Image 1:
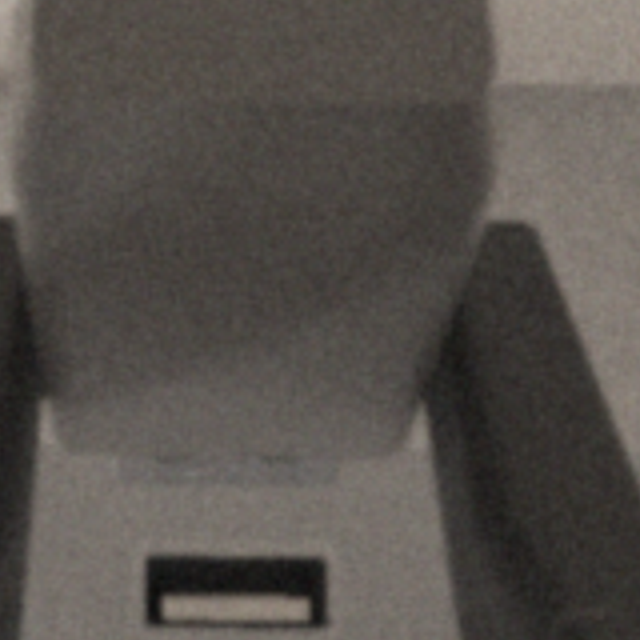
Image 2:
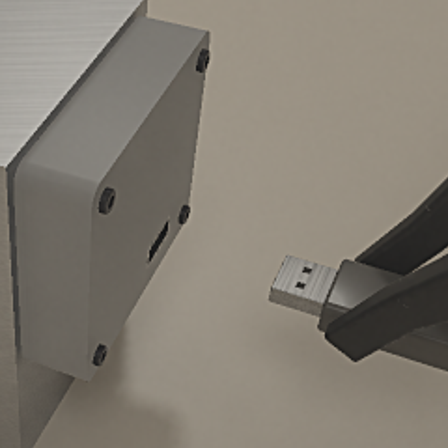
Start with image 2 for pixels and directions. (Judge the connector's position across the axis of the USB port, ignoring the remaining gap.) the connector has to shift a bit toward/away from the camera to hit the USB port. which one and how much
toward, 2.1 mm
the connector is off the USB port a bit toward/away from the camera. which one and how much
away, 2.1 mm
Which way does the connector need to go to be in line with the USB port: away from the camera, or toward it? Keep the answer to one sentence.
It needs to go toward the camera.
